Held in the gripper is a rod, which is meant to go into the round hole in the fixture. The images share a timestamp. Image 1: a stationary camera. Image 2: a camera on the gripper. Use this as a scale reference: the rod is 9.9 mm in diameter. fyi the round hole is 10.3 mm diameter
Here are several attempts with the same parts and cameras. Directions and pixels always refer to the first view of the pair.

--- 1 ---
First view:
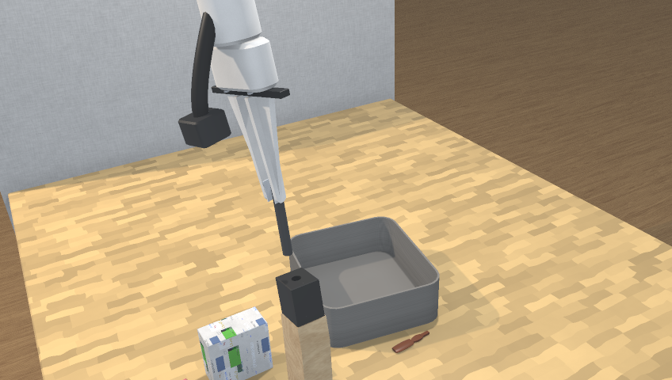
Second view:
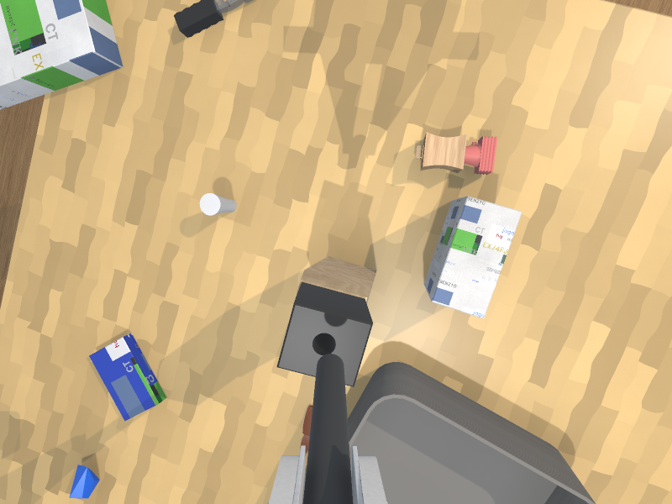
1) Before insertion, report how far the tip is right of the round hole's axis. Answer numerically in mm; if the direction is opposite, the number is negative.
-4
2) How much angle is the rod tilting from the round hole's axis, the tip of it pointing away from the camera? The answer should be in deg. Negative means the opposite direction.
0
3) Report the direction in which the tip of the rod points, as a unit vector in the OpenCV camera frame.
[0.13, 0.93, 0.35]

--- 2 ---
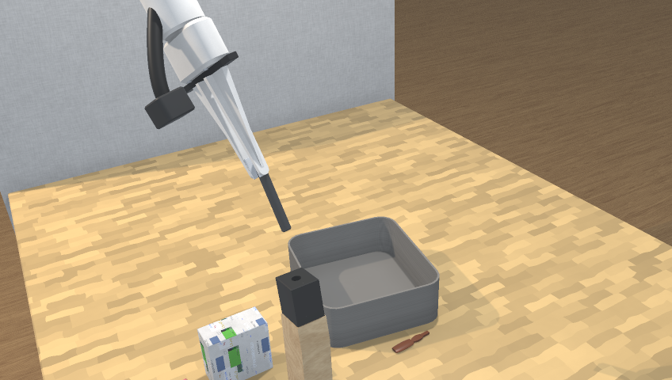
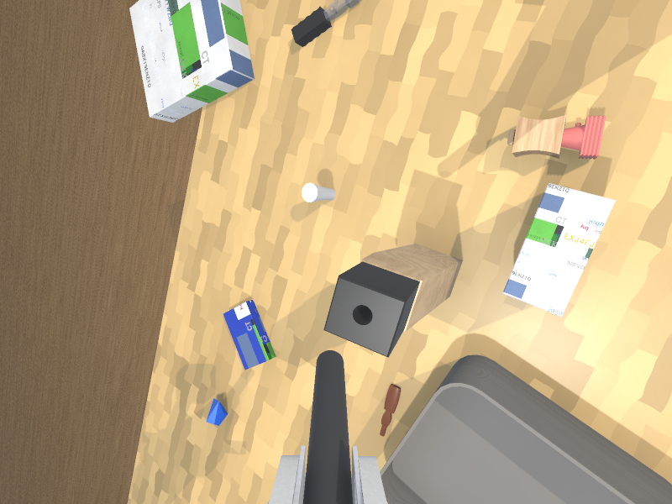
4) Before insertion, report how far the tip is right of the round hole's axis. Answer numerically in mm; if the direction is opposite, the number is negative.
-1
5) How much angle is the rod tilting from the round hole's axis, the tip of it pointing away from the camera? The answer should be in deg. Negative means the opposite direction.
-17
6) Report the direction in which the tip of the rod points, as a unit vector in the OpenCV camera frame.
[0.38, 0.92, 0.08]

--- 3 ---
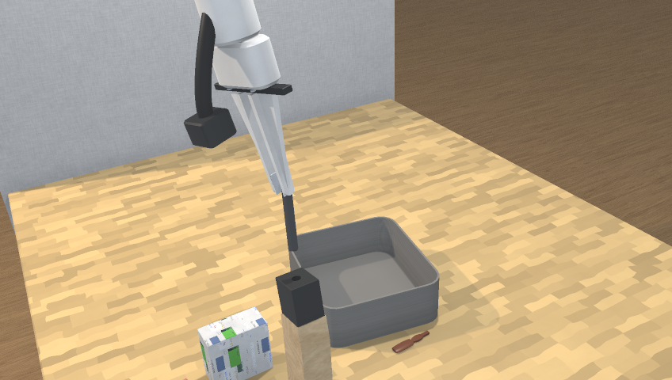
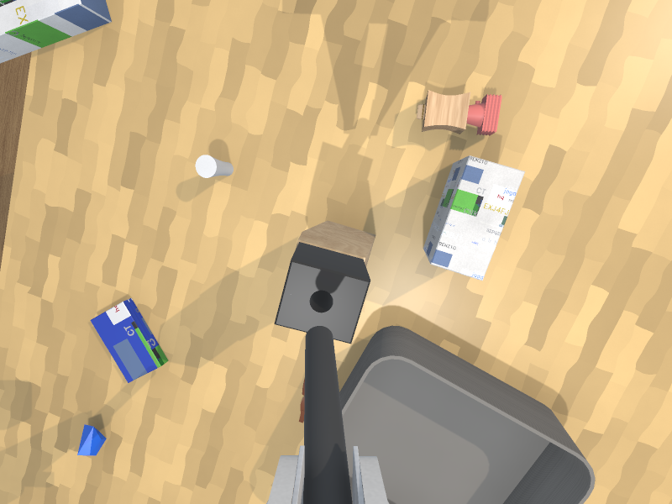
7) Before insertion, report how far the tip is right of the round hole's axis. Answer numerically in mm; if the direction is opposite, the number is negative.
2
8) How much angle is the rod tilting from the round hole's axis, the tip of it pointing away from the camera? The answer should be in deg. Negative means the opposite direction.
-7
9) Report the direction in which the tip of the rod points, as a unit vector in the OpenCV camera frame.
[0.09, 0.97, 0.23]

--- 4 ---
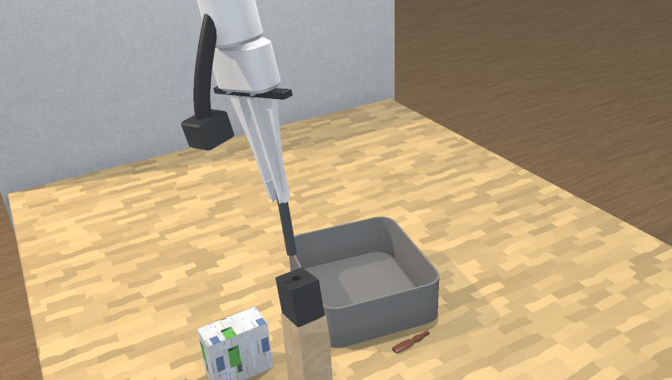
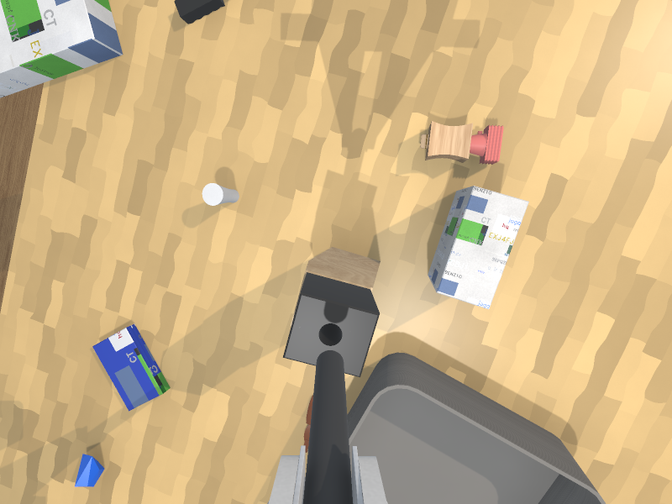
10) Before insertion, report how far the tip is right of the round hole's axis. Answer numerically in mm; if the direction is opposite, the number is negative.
0
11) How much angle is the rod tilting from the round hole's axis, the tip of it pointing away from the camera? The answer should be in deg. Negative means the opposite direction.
0
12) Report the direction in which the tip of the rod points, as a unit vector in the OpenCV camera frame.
[0.13, 0.93, 0.35]

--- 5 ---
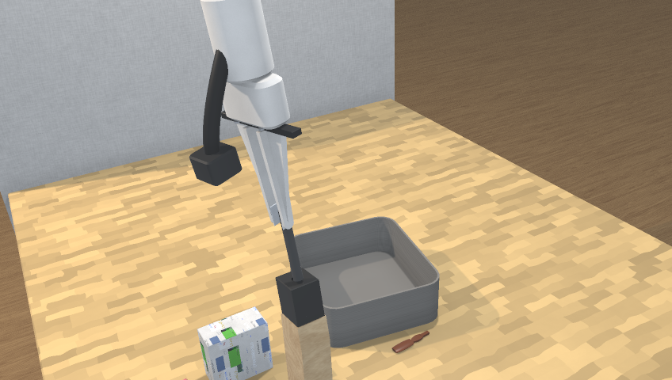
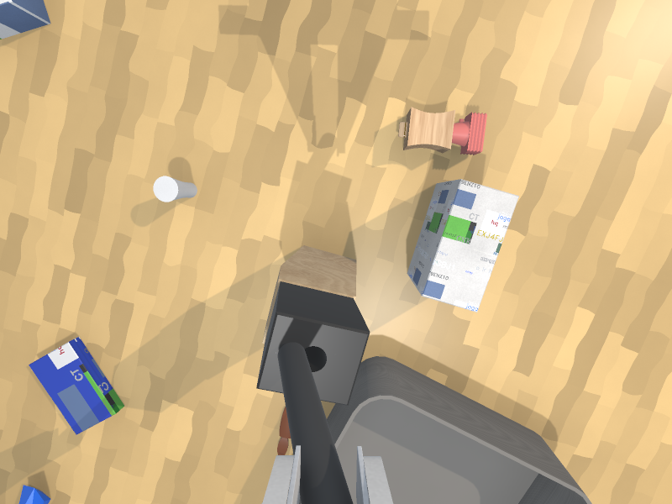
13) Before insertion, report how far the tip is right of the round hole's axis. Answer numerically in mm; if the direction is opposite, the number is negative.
2
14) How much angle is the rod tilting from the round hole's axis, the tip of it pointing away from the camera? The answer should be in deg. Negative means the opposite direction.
-7
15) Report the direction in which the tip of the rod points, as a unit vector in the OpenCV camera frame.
[0.19, 0.95, 0.24]

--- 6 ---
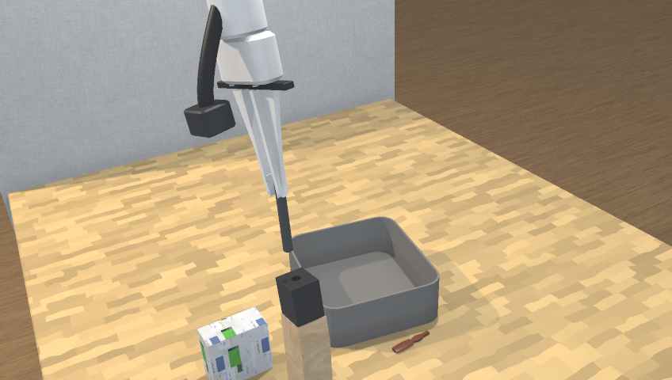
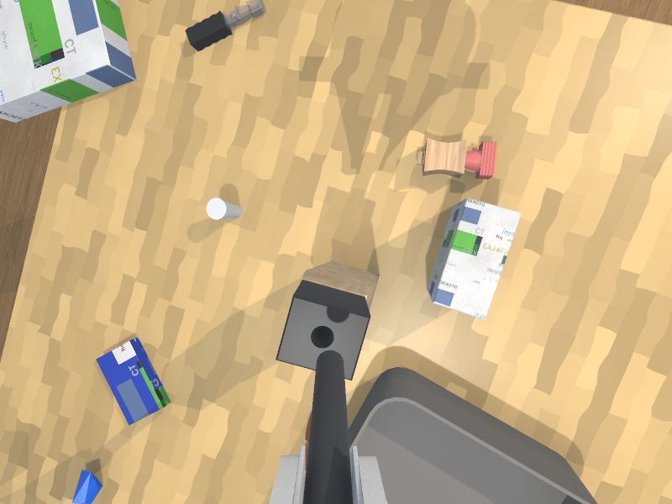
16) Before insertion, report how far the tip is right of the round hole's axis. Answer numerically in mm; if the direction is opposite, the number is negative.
-3
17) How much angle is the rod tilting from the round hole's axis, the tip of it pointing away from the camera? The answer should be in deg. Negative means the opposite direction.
-3
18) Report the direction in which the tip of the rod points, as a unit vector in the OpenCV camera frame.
[0.10, 0.95, 0.29]
